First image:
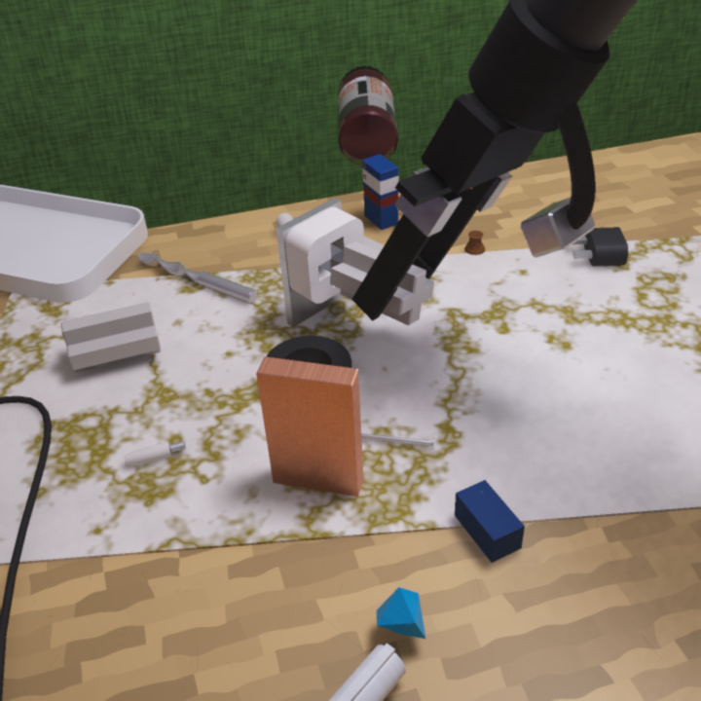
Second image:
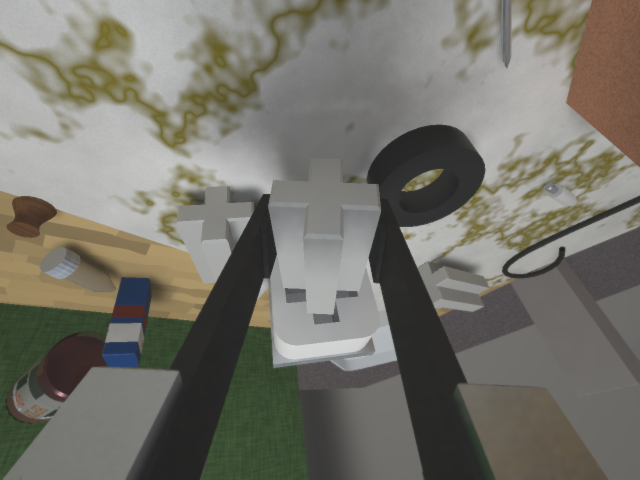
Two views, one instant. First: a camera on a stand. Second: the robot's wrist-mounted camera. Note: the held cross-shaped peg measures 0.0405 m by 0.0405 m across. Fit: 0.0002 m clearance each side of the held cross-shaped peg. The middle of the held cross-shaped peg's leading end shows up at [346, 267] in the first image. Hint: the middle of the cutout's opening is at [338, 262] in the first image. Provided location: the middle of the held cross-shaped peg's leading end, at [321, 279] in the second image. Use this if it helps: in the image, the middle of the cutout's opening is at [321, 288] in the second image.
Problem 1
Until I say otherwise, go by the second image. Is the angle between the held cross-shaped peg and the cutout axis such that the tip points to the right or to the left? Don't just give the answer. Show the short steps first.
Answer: Tip at [321, 279]
50 mm back along its center line: [324, 222]
If it were straight, that would be at [336, 220]
The difference has a component of 11.4 px to the left
At about 2.4 px/mm, that's 11.4 / 2.4 = 4.8 mm
Its rear end leans asin(4.8 / 50) = 6° that way, so its tip points to the right
So: Right
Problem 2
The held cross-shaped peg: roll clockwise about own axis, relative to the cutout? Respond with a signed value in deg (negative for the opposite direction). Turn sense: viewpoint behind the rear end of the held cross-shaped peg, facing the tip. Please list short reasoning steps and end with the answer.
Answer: Across its tip, its midline runs from [286, 278] to [356, 281]
Matched to the cutout, that would run from [286, 284] to [355, 275]
So it's rolled about 11° clockwise
So: 11
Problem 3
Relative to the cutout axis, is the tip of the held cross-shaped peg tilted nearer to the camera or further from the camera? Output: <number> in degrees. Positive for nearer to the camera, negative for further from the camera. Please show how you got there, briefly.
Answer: If it were straight, the held cross-shaped peg would be seen about 30° from end-on
It's seen about 28° from end-on
Its rear end leans 30 - 28 = 2° nearer to the camera, so its tip points further from the camera
So: -2
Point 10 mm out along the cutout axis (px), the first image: [347, 267]
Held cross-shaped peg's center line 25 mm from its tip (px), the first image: [372, 278]
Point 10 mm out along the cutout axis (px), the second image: [323, 280]
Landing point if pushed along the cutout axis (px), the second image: [319, 286]
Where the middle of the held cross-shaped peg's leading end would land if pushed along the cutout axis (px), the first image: [339, 263]
